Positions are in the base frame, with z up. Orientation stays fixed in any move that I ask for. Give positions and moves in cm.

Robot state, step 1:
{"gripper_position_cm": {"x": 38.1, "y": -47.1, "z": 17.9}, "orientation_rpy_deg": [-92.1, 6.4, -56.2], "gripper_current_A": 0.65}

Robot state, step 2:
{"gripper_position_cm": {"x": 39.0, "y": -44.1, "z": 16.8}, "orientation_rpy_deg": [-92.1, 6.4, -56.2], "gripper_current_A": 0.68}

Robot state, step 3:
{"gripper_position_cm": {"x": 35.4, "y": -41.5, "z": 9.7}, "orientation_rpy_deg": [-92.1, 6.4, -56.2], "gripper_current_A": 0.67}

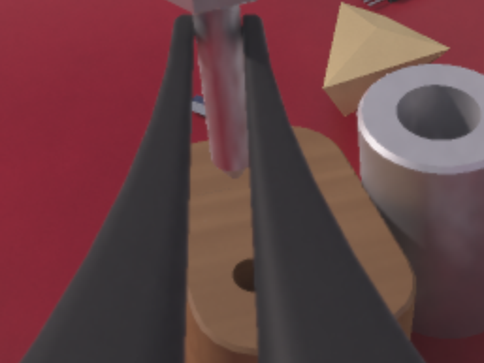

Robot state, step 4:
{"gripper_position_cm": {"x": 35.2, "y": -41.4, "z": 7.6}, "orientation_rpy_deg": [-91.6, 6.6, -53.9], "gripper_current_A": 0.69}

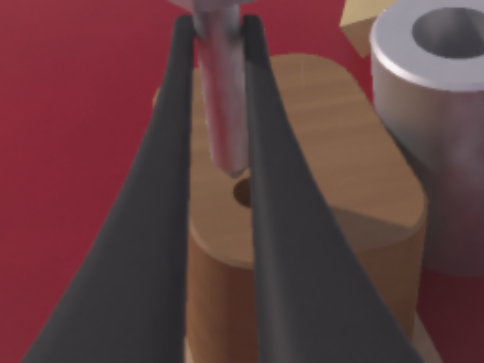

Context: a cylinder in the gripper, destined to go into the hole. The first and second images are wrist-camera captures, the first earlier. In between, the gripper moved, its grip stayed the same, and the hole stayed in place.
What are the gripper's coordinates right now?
{"x": 35.2, "y": -41.4, "z": 7.6}
